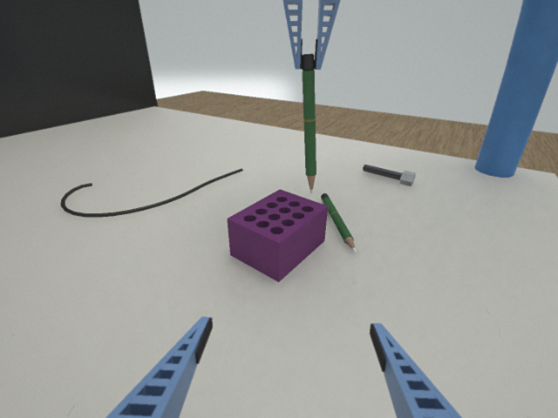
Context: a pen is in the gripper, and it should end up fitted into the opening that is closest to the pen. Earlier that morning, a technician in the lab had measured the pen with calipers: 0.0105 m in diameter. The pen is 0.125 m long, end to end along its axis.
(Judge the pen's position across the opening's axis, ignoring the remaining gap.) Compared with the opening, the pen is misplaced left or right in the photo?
Right

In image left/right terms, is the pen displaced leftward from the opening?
No

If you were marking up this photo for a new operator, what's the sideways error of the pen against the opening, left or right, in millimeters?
Right, 3.1 mm

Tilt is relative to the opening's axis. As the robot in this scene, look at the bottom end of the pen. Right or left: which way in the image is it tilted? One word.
right

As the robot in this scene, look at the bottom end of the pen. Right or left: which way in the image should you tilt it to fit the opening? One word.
left

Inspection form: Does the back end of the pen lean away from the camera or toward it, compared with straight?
The back end leans 3.4° away from the camera.

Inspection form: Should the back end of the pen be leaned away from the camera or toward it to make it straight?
The back end should be leaned 3.4° toward the camera.

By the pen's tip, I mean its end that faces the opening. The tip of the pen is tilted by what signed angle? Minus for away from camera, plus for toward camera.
+3.4°
